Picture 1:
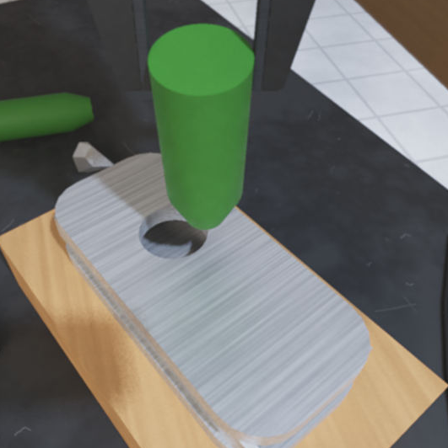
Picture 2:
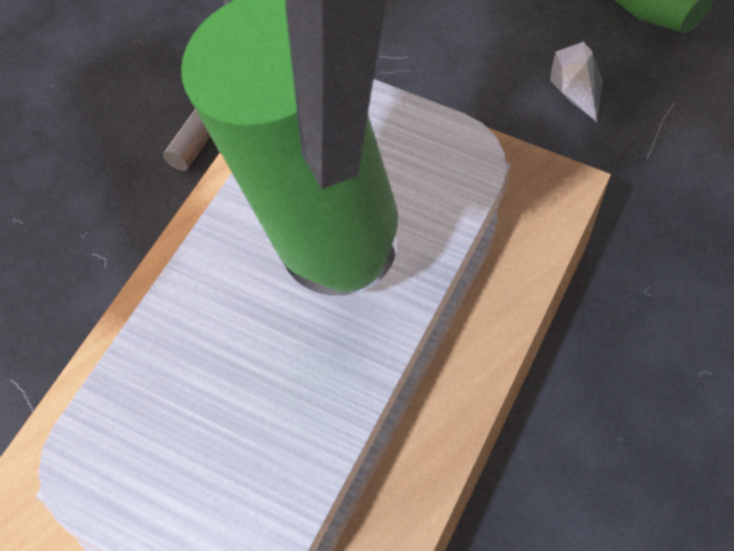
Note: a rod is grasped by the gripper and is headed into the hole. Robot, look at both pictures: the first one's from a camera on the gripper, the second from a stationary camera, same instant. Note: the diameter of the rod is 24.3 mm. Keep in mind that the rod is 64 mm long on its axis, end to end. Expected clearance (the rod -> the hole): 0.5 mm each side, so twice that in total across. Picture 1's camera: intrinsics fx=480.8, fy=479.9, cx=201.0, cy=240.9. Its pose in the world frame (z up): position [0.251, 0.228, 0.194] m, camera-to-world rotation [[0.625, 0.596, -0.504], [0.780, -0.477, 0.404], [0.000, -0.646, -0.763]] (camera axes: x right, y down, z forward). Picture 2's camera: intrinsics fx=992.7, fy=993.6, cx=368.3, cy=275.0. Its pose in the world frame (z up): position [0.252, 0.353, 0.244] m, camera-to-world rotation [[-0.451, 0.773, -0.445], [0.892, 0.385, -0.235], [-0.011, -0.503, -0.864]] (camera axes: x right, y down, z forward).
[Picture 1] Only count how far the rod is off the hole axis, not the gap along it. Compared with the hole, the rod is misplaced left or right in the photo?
Right
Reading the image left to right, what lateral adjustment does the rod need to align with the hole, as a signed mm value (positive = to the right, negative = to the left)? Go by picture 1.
-11.5 mm
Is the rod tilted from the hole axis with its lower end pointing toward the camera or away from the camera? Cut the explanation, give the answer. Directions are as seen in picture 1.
Away
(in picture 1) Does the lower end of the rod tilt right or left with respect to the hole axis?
Right
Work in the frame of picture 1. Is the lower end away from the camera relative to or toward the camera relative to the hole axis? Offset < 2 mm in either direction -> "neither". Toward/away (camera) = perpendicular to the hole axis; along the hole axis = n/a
Toward
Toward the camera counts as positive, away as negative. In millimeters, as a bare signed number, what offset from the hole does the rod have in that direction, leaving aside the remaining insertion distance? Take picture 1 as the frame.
2.5
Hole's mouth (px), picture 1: x=173, y=231
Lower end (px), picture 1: x=205, y=212
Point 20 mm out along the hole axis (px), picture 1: x=170, y=192
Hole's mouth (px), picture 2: x=338, y=244
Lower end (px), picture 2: x=349, y=259
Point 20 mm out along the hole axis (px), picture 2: x=334, y=191
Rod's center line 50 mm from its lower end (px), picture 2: x=286, y=112
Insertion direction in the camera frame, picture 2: [0.01, 0.50, 0.86]
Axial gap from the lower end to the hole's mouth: 12.6 mm
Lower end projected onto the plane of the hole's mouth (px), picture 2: x=351, y=290
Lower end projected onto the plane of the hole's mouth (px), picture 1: x=205, y=236
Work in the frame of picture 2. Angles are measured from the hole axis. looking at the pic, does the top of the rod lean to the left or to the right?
left
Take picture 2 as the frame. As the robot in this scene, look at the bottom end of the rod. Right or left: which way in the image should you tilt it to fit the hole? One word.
left
